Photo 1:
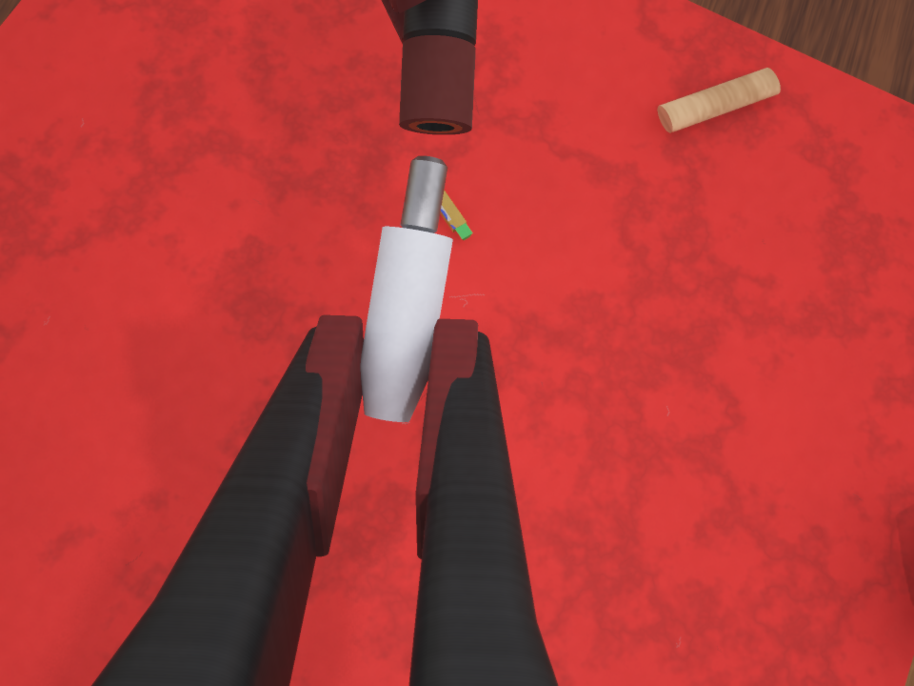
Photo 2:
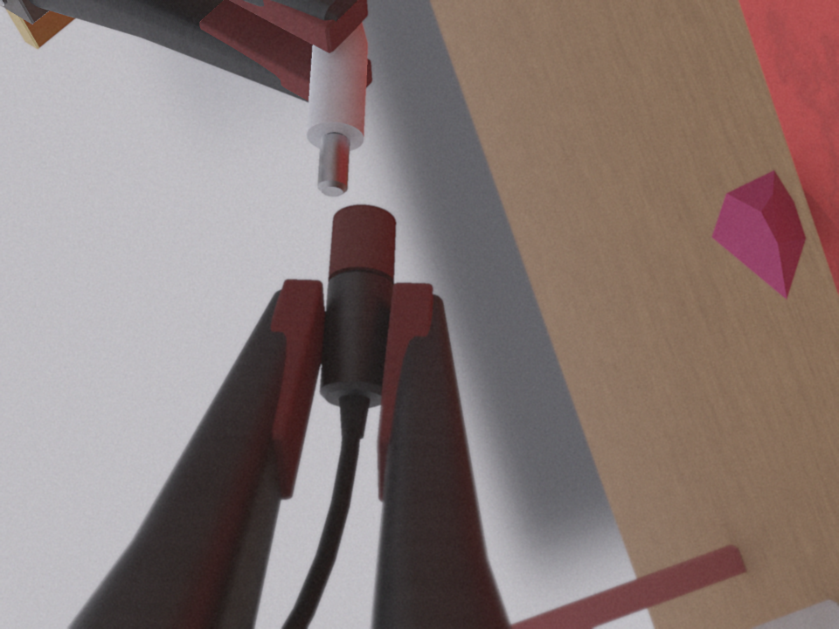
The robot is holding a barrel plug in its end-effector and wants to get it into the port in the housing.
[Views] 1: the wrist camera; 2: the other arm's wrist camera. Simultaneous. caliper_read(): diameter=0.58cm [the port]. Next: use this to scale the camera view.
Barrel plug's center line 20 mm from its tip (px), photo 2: (337, 95)
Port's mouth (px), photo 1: (435, 127)
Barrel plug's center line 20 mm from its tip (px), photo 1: (407, 294)
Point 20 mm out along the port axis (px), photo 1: (429, 258)
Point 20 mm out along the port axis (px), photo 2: (369, 130)
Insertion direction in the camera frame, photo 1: [0.05, -1.00, -0.04]
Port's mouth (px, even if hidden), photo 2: (364, 221)
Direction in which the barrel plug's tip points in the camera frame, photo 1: [0.17, -0.99, -0.04]
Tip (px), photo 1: (430, 158)
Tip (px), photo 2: (332, 192)

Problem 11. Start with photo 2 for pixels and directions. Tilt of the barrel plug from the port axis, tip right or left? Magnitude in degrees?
1.0° right

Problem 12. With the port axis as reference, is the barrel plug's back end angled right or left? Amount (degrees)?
1.0° left
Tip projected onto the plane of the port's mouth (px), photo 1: (432, 117)
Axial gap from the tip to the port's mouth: 6.0 mm

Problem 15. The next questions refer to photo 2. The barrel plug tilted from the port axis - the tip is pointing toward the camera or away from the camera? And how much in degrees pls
6.9° away

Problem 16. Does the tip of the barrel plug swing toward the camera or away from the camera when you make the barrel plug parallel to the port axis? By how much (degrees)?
6.9° toward
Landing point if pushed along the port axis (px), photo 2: (330, 220)
